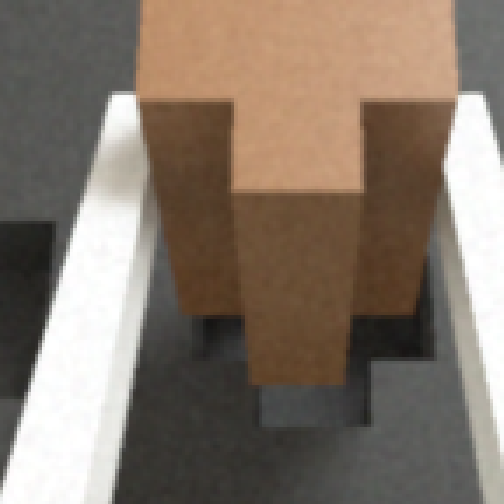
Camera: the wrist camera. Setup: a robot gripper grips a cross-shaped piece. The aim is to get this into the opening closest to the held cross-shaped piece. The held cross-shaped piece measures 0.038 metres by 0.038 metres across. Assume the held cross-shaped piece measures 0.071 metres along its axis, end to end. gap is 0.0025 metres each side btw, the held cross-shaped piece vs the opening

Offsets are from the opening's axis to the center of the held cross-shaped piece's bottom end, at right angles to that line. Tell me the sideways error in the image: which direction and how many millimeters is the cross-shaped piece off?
Left, 3 mm
